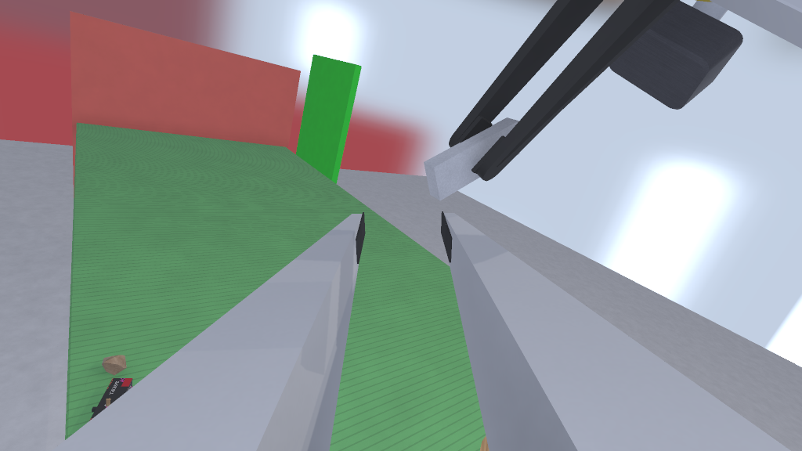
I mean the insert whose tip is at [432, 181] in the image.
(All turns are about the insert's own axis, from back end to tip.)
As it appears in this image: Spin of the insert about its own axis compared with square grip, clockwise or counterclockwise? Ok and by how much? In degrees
26 deg counterclockwise
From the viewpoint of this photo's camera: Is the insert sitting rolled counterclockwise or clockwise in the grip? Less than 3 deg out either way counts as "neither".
Counterclockwise
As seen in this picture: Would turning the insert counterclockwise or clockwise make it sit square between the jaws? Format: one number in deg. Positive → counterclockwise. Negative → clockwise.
-26
